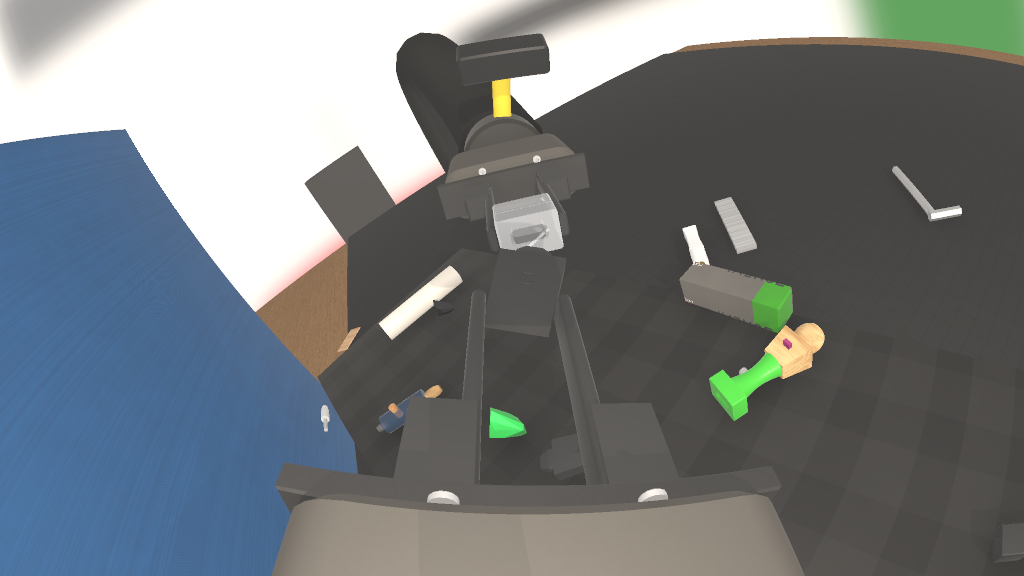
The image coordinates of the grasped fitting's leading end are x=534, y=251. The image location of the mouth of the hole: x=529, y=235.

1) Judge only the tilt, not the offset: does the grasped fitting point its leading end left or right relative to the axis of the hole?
Right

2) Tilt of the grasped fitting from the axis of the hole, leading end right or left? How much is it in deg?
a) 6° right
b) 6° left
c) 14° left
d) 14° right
d

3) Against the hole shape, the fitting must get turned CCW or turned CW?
CCW

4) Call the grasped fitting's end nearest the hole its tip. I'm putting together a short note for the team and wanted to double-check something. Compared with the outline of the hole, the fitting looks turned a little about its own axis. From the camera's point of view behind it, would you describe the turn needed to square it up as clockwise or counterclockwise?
Counterclockwise

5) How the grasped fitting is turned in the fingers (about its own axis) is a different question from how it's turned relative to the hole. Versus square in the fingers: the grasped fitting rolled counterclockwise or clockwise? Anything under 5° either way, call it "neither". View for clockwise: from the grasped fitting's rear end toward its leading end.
neither

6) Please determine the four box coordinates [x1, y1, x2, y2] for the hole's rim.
[512, 226, 546, 244]

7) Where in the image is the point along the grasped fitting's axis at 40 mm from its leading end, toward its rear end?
x=520, y=309

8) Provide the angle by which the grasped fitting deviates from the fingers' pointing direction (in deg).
11°

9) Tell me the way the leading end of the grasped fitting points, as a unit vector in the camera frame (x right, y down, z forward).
[0.16, -0.54, 0.83]

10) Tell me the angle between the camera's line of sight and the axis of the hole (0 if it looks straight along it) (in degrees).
24°

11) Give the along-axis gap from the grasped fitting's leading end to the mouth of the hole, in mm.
16.5 mm
